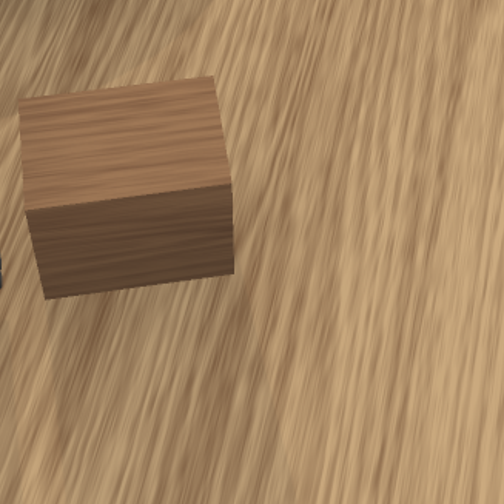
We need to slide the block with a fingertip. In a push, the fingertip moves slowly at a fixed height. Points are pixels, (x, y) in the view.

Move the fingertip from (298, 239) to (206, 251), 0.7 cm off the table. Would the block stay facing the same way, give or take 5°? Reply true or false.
false
